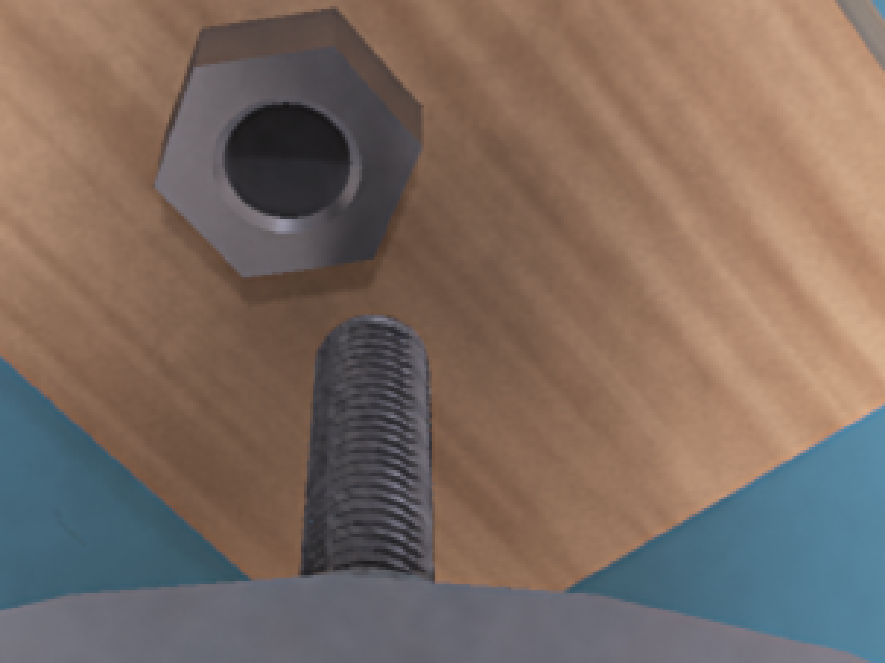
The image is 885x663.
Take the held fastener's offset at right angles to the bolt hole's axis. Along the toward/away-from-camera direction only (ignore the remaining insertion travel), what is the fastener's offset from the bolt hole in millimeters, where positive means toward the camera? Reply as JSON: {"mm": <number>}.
{"mm": -17.5}
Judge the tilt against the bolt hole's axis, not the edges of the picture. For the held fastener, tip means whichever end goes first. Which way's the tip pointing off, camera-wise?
Away from the camera.
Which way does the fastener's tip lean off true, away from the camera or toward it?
Away
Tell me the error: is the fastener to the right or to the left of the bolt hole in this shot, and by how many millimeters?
To the right, 7.8 millimeters
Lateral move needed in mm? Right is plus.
-7.8 mm
